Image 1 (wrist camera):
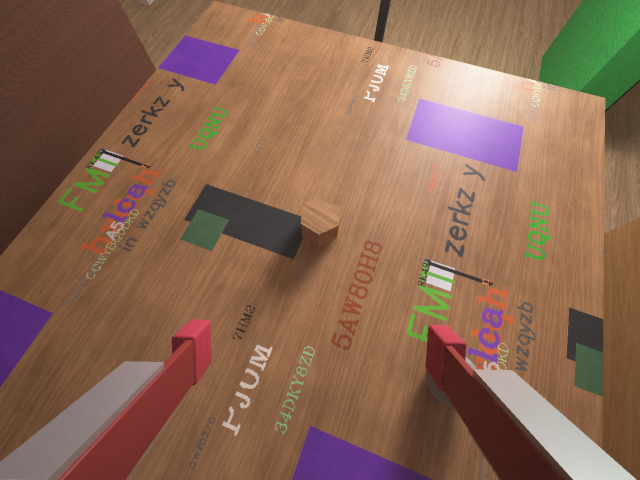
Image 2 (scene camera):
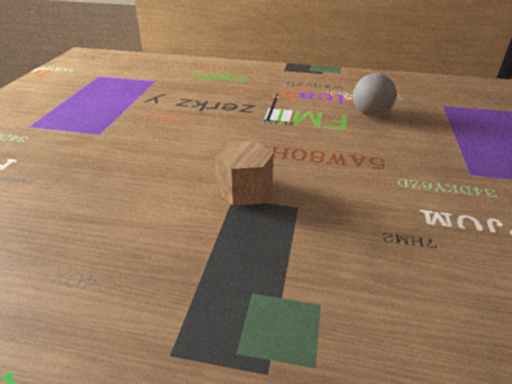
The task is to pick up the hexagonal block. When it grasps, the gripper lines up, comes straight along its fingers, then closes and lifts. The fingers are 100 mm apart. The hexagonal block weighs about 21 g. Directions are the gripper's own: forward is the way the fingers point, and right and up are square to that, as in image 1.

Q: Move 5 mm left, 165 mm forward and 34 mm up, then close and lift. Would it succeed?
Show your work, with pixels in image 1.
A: Open fingertips: [266, 232] and [366, 235]
Their height above the table: 15 mm
Way in: clear.
The fingers overlap it by 18 mm from their tips.
Width at the pads: 36 mm
Once gripped, the pads press on it head-on.
Weight: about 21 g
Center of mass: [320, 222]
The pads can hold that.
Answer: Yes.
